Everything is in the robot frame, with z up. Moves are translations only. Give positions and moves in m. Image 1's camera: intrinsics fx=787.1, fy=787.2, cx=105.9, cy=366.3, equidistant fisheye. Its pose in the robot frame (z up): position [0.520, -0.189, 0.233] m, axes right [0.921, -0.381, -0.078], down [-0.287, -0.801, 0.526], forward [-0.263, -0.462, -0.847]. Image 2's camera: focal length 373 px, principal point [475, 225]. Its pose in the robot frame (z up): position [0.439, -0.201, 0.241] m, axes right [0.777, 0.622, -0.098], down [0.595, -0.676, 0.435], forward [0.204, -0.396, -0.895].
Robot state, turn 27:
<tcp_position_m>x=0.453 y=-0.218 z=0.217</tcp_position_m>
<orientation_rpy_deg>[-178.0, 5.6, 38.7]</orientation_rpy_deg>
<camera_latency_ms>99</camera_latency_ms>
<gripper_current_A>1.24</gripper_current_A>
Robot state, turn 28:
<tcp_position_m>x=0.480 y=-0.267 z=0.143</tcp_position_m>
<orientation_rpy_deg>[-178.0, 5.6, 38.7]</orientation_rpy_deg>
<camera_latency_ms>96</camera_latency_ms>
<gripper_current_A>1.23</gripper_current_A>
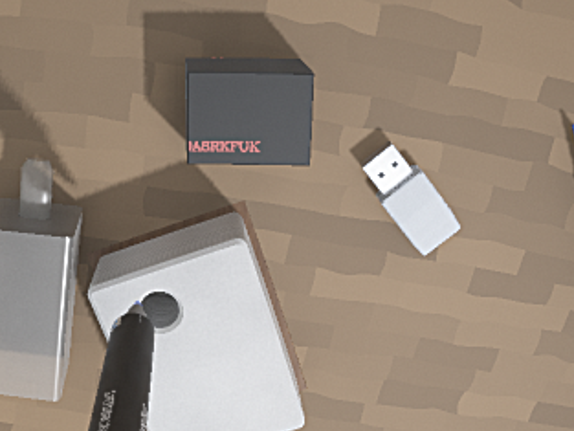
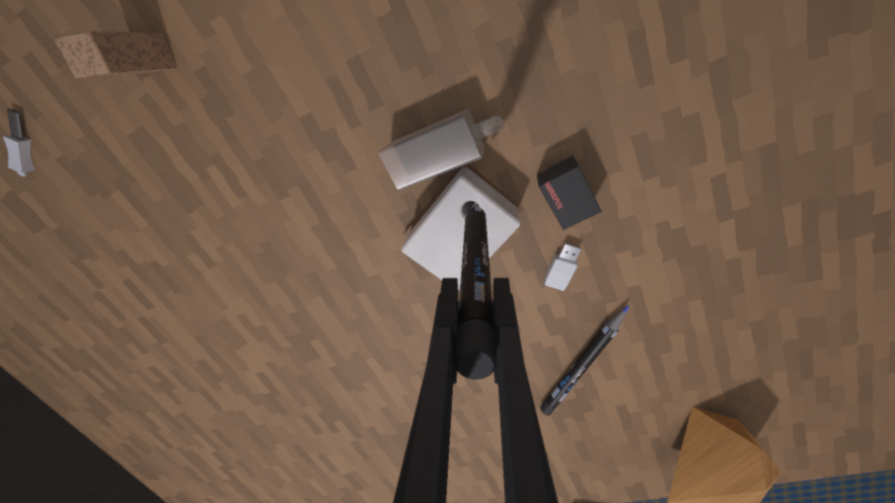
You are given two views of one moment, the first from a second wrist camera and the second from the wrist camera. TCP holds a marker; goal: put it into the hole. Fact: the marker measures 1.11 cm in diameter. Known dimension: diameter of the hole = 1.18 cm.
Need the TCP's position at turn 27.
x=0.453 y=-0.218 z=0.217

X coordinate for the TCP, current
0.480
